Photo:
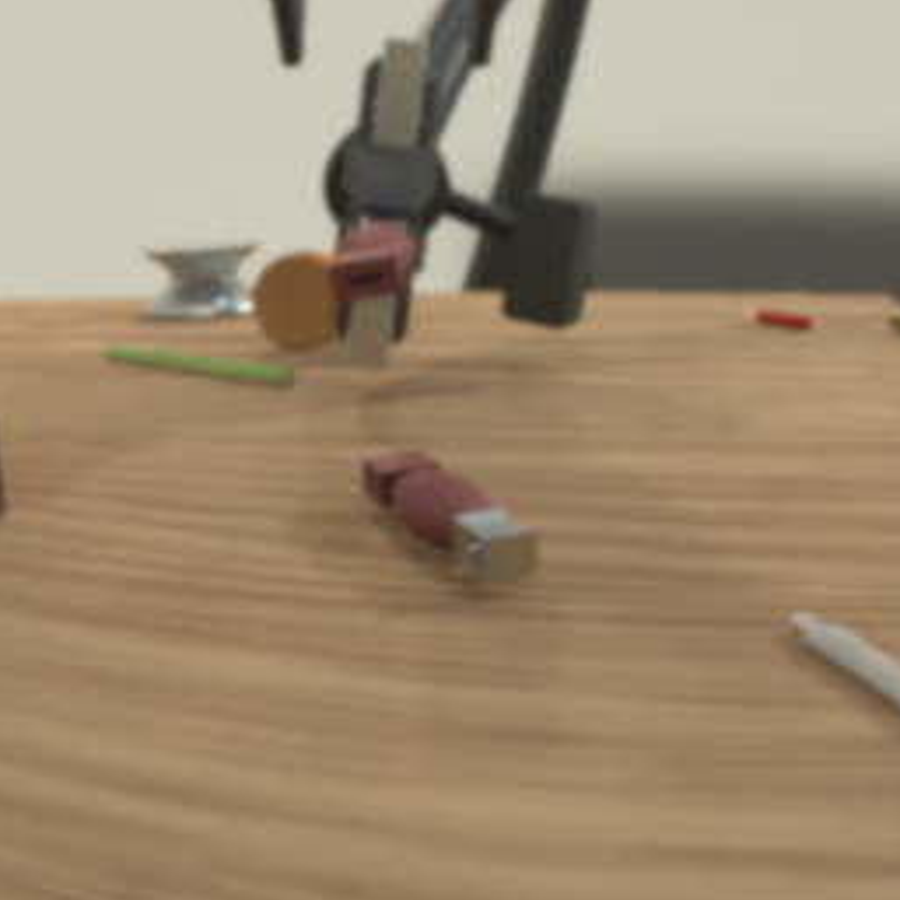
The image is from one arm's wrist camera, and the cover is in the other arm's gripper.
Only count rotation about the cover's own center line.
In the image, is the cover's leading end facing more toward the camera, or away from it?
Toward

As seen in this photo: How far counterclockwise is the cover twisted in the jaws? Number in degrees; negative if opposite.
17
